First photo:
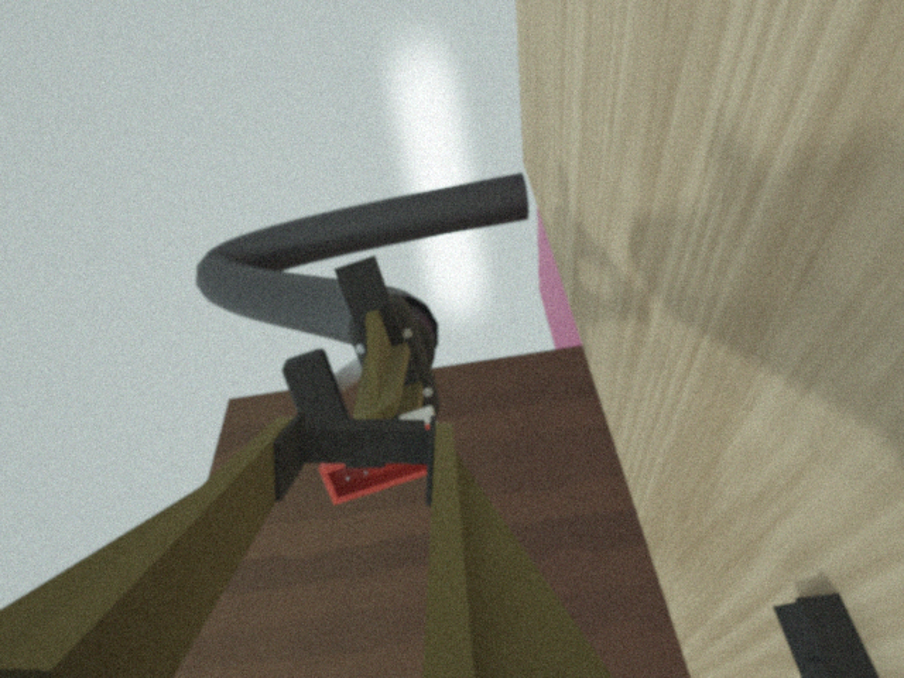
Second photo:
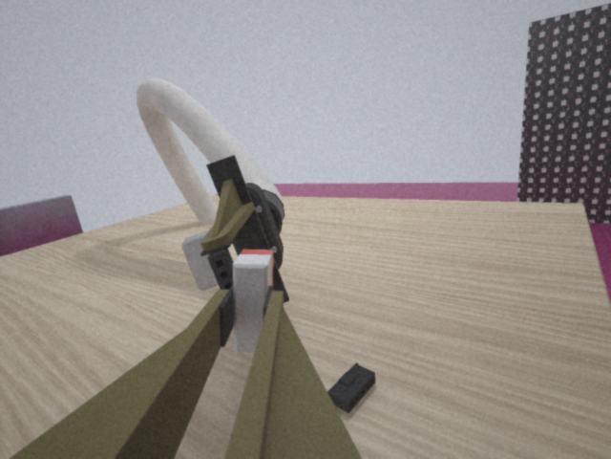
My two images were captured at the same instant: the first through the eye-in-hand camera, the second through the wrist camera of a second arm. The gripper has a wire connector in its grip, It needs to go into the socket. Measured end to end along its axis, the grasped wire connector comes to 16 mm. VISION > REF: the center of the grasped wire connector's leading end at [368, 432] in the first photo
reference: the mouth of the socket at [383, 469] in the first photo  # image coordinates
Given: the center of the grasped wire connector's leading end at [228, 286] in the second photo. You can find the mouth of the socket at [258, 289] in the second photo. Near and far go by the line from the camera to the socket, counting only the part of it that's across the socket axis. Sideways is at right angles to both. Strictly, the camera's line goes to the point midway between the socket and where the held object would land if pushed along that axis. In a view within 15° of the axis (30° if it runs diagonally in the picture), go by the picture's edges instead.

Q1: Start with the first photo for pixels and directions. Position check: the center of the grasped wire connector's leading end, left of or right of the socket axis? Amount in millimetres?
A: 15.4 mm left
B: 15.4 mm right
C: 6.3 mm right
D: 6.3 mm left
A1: D
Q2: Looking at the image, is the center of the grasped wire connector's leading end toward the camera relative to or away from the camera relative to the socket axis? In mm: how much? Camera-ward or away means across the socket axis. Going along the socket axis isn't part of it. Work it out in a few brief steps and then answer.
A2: The first photo: leading end at [368, 432], socket at [383, 469]
The second photo: leading end at [228, 286], socket at [258, 289]
Let g be the gap along the axis, d the offset away from the first photo's camera, and s the offset to the right in the first photo
s ≈ -6.3 mm
In the first photo it looks -9.9 mm out along the axis: 0.47 g + 0.88 d + 0.04 s = -9.9
In the second photo it looks -13.6 mm across the axis (right is positive): 0.68 d + 0.74 s = -13.6
Solving: g = 4.1 mm, d = -13.1 mm
Answer: 13.1 mm toward
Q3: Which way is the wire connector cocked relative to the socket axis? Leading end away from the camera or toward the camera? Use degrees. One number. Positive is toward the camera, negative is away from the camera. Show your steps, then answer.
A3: If it were straight, the wire connector would be seen about 24° from end-on
It's seen about 14° from end-on
Its rear end leans 24 - 14 = 10° toward the camera, so its leading end points away from the camera
Answer: -10
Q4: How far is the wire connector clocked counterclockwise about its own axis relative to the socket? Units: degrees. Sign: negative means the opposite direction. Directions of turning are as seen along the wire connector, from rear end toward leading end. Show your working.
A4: Across its leading end, its midline runs from [312, 432] to [424, 433]
Matched to the socket, that would run from [315, 451] to [421, 414]
So it's rolled about 20° clockwise
Answer: -20
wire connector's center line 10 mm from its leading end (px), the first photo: [366, 441]
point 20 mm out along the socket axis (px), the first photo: [379, 504]
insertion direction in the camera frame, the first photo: [-0.06, -0.22, 0.97]
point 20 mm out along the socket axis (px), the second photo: [263, 275]
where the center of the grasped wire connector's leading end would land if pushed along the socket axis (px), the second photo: [226, 290]
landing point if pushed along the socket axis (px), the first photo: [370, 426]
